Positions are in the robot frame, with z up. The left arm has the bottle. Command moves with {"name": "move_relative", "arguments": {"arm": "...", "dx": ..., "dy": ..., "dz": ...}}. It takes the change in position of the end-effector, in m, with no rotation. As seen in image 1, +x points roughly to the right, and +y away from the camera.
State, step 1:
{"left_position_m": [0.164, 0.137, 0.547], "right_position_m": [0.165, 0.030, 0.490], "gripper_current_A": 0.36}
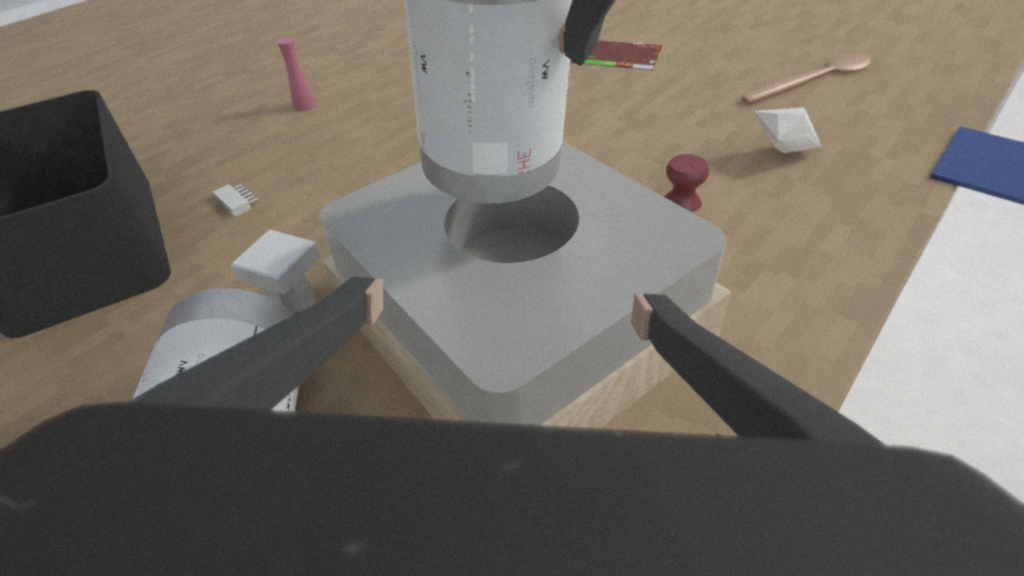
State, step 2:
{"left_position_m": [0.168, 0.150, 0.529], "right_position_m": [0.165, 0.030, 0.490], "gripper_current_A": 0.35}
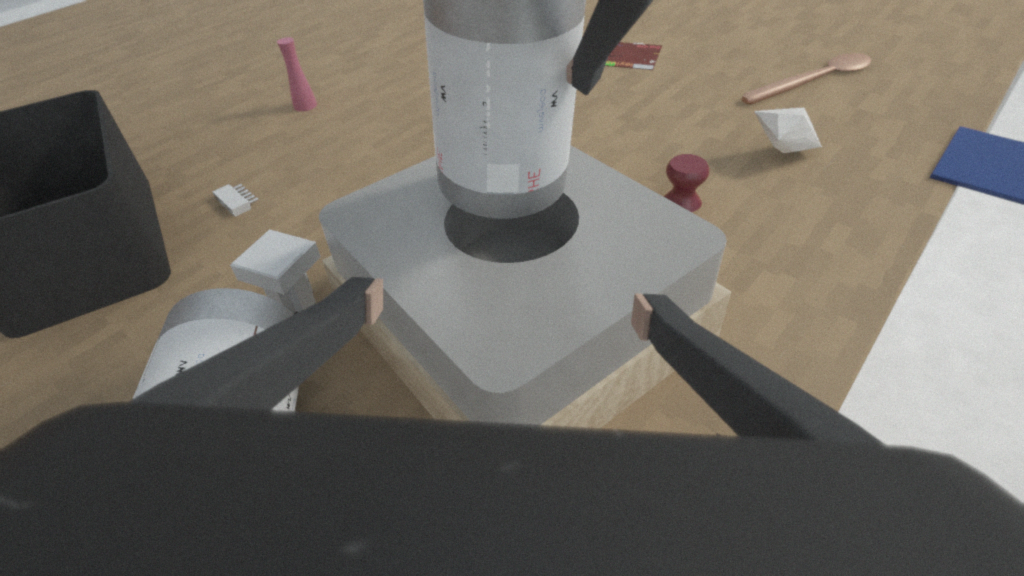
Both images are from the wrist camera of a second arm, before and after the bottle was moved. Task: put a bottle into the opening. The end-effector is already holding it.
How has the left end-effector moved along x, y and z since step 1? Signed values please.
[0.004, 0.013, -0.018]
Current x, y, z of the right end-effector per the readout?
[0.165, 0.030, 0.490]
